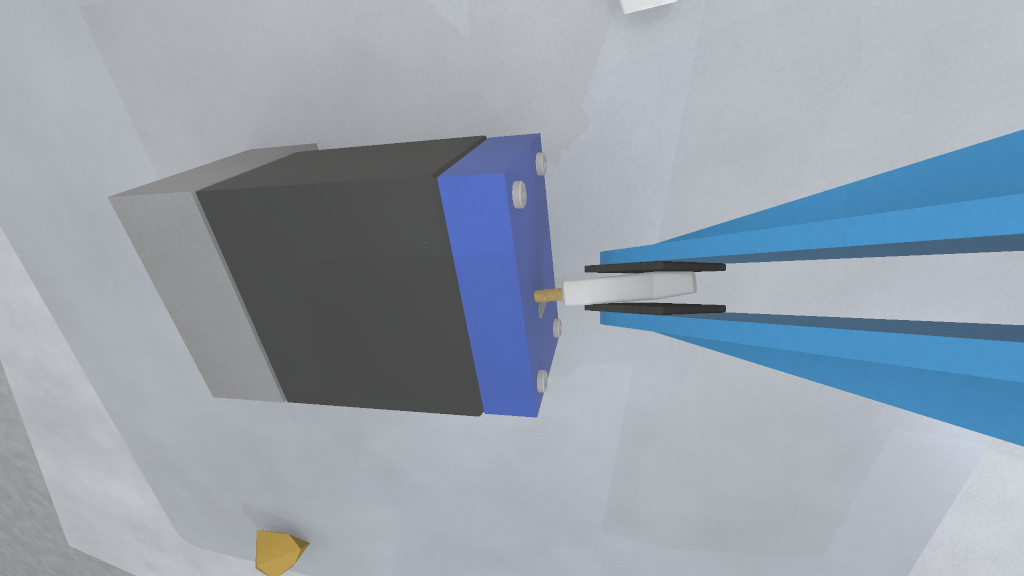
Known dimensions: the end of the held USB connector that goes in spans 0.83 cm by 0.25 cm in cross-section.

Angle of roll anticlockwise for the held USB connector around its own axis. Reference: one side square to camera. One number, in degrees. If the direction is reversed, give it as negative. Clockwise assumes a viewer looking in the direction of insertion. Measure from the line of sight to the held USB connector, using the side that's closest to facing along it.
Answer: -0.6

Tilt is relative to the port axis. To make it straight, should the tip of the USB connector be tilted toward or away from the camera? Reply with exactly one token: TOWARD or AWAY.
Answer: TOWARD

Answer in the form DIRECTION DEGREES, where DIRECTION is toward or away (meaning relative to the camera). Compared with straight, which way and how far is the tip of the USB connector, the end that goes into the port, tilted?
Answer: away 9.1

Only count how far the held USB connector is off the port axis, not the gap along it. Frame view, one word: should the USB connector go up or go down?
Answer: down

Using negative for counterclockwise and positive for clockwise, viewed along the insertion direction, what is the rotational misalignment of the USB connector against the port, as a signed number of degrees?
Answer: +28.4°

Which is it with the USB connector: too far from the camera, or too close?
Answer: Too close to the camera, 6.5 mm.

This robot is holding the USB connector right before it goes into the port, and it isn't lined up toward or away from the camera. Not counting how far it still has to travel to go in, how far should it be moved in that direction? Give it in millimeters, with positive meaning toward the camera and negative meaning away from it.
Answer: -6.5 mm

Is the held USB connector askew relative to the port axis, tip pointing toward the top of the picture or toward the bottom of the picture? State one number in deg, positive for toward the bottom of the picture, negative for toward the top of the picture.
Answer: 5.0

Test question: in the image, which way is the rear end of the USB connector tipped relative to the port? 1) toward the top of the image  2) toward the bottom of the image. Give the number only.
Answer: 1
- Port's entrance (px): (542, 303)
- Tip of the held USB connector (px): (540, 296)
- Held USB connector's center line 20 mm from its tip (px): (634, 287)
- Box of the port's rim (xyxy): [539, 291, 546, 315]
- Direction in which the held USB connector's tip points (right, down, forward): [-0.91, 0.09, 0.41]

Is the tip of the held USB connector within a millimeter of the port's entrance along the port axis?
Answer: Yes
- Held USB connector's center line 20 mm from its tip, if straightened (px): (636, 296)
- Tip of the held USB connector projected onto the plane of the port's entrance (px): (536, 296)
